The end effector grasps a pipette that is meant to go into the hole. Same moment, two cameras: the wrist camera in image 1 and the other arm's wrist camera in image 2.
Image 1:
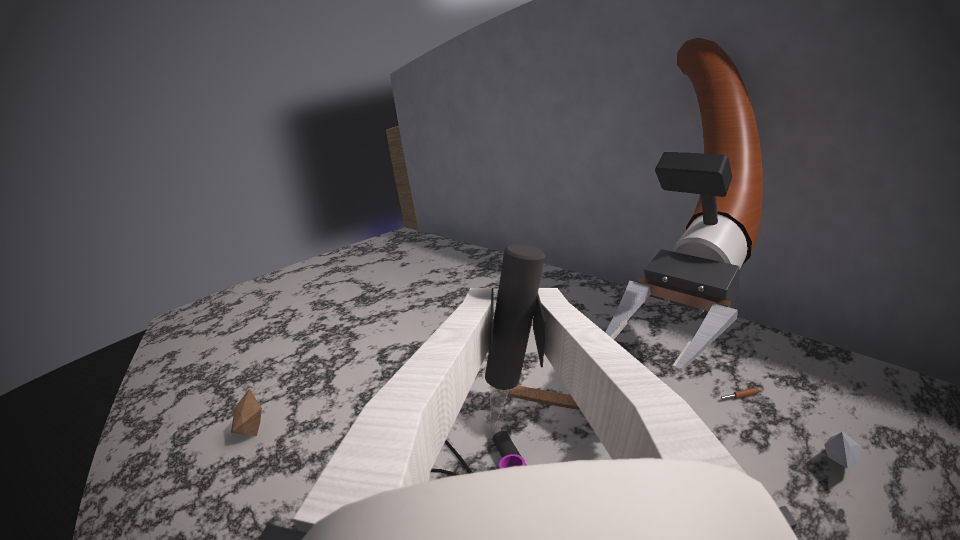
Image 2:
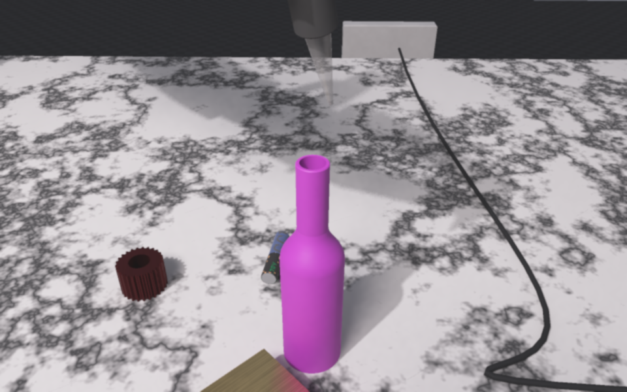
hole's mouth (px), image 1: (511, 463)
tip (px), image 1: (492, 429)
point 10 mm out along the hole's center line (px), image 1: (509, 452)
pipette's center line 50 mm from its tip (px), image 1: (506, 352)
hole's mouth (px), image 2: (312, 162)
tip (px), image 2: (330, 103)
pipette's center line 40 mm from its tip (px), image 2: (313, 13)
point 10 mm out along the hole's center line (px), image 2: (312, 142)
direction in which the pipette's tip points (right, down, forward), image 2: [0.18, 0.69, 0.70]
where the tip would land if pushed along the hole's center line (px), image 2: (329, 158)
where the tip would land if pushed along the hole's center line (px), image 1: (498, 460)

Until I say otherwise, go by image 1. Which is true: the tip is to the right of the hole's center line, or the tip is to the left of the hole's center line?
left

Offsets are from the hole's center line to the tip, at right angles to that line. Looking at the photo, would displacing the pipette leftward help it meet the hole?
No

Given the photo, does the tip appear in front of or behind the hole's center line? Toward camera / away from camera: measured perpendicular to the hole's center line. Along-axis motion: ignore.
behind

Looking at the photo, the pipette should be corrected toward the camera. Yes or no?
Yes

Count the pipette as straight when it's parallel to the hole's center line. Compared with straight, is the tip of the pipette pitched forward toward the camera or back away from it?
The tip is pitched back away from the camera.

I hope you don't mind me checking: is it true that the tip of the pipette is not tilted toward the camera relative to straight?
Yes

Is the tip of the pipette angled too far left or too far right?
Too far left

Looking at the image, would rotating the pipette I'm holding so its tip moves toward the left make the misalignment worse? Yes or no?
Yes

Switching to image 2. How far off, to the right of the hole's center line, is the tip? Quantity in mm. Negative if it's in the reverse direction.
7.3

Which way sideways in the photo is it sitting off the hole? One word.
right
